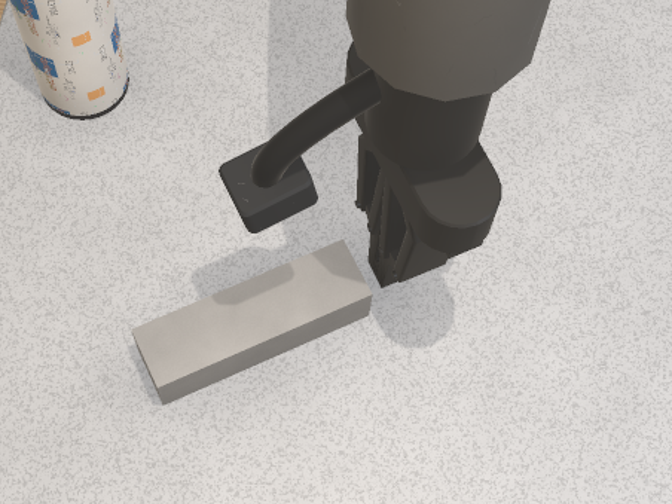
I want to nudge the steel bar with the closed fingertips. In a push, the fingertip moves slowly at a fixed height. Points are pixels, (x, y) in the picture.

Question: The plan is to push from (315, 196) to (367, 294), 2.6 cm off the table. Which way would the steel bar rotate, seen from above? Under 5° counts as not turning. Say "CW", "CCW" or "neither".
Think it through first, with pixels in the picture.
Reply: In the picture, it goes mostly down.
The center of mass is at (253, 322). Projected to the push's height, it's at (252, 314).
The push's line passes right of the center of mass.
Pushing down, right of the center of mass, turns it clockwise.
Answer: CW
